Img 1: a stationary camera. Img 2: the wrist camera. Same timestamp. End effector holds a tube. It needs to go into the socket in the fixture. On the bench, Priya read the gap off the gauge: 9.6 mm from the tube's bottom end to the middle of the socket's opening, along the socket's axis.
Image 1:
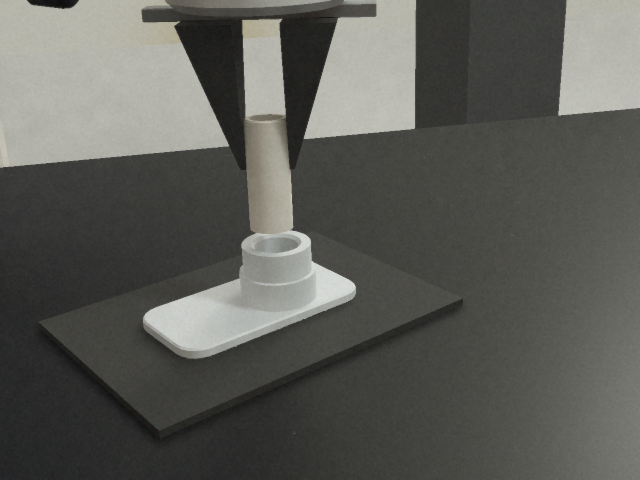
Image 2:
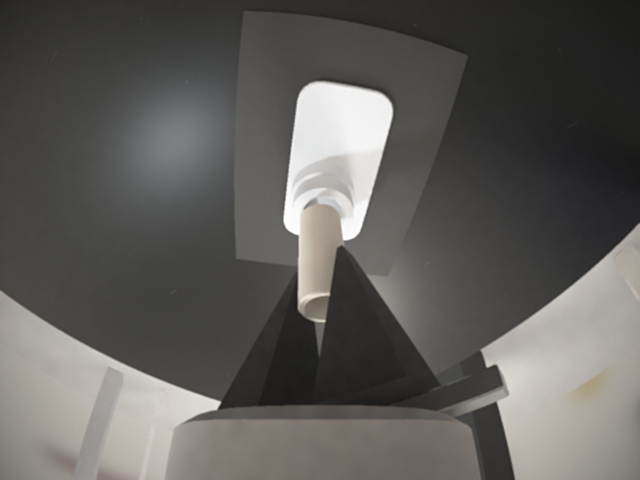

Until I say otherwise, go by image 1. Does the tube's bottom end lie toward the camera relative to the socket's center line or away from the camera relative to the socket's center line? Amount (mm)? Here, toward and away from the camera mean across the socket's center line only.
toward, 3.3 mm
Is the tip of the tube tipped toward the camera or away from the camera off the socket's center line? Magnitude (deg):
toward, 4°
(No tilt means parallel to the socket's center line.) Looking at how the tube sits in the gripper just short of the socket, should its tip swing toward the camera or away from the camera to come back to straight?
Its tip should swing 4° away from the camera.
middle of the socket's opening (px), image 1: [276, 242]
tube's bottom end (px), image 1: [271, 227]
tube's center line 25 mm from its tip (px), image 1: [269, 176]
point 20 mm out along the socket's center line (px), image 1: [274, 204]
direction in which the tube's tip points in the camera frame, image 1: [0.03, 0.95, 0.32]
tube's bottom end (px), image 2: [320, 220]
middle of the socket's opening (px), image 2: [322, 215]
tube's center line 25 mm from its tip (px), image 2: [322, 255]
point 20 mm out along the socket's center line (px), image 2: [322, 239]
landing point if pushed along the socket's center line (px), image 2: [320, 210]
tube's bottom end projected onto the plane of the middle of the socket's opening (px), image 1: [272, 245]
